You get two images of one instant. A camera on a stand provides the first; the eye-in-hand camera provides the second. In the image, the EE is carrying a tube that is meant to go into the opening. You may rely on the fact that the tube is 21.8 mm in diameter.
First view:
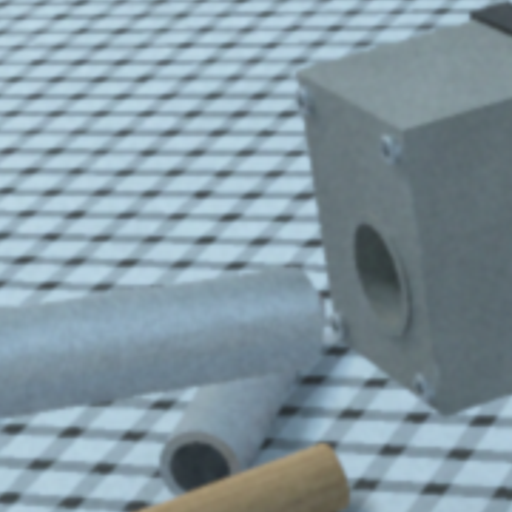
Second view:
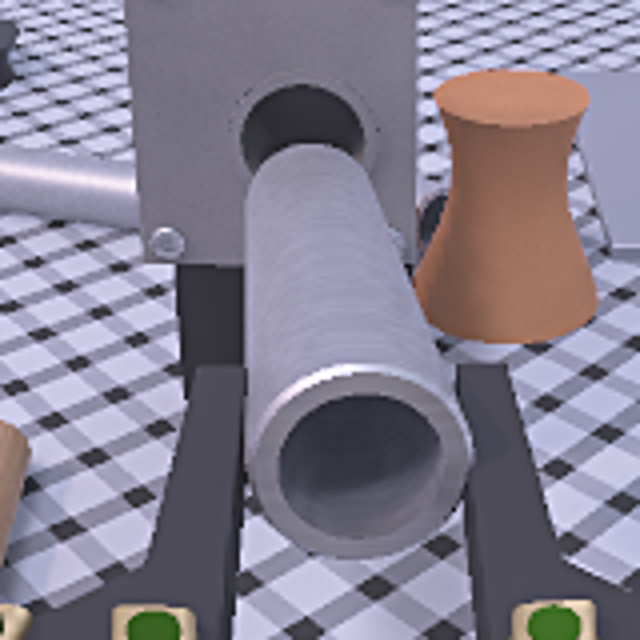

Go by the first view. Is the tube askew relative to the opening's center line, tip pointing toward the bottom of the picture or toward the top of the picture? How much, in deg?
8 degrees down

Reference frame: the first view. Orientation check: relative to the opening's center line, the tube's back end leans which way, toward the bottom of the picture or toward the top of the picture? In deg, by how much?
8 degrees up

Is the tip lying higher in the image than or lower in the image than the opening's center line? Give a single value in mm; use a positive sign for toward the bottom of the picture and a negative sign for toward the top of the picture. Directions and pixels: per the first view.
+4

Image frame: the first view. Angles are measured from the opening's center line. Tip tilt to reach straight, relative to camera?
9° toward the camera.

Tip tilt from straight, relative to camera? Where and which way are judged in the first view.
9° away from the camera.
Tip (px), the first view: x=297, y=317
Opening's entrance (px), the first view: x=377, y=274
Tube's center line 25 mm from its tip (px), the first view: x=192, y=334
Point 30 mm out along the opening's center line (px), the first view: x=251, y=314
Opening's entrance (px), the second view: x=302, y=142
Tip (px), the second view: x=310, y=205
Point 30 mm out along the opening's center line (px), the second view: x=295, y=215
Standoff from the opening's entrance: 21 mm
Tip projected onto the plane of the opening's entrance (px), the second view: x=314, y=157
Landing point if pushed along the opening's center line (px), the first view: x=384, y=290

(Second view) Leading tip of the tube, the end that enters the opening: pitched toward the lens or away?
Away
